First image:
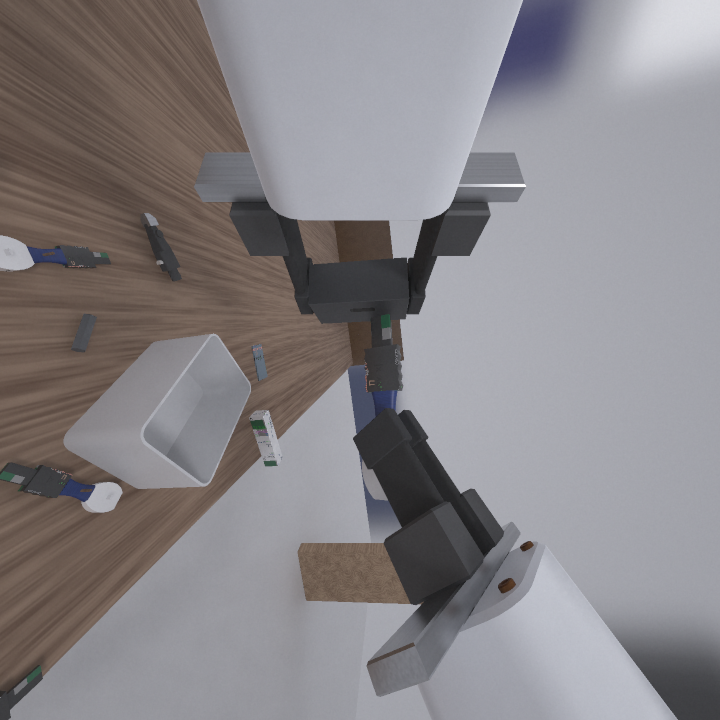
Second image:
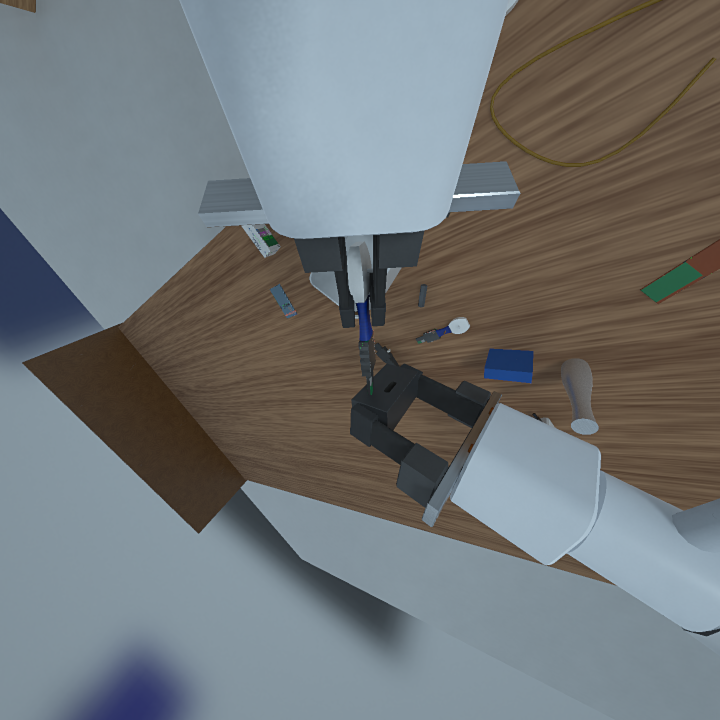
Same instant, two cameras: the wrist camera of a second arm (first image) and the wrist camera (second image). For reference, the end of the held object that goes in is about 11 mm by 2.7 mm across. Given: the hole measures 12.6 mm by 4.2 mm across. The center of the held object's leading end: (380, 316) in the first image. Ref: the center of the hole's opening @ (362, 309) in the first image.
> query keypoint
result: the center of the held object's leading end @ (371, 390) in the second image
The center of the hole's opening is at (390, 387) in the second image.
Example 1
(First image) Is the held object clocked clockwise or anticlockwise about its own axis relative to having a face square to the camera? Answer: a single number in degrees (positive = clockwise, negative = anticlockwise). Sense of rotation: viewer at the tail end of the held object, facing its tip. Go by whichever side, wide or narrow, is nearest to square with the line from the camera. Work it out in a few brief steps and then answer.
Across its tip, its midline runs from (371, 318) to (389, 314)
Square to the camera, that would run from (370, 317) to (390, 316)
So it's rolled about 21° anticlockwise
So: -21

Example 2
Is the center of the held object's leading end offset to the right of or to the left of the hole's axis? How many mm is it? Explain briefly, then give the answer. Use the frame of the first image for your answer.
Tip at (380, 316), hole at (362, 309)
Gap along the axis ≈ 0.2 mm
Pushed straight in, it lands at (380, 316)
Its miss has a component of 17.9 px to the right
Scale that way ≈ 1.94 px/mm
Offset = 17.9 / 1.94 = 9.2 mm
So: 9.2 mm right

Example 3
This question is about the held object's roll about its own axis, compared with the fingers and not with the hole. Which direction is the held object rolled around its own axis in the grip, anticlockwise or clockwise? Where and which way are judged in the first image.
Clockwise

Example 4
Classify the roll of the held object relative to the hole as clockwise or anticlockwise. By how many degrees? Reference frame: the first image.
21 degrees anticlockwise

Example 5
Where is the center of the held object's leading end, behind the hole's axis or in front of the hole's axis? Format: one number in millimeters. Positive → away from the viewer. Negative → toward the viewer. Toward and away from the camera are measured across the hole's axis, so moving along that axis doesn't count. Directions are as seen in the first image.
9.0

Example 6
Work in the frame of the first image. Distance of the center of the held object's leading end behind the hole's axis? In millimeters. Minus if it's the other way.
9.0
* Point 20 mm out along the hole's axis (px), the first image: (363, 348)
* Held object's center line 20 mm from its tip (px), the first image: (382, 353)
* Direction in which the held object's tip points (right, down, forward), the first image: [-0.03, -0.98, 0.22]
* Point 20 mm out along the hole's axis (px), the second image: (389, 361)
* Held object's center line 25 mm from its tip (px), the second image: (368, 357)
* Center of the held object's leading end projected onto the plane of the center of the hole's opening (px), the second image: (371, 390)

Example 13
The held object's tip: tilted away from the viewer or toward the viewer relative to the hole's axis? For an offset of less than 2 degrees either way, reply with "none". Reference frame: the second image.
none
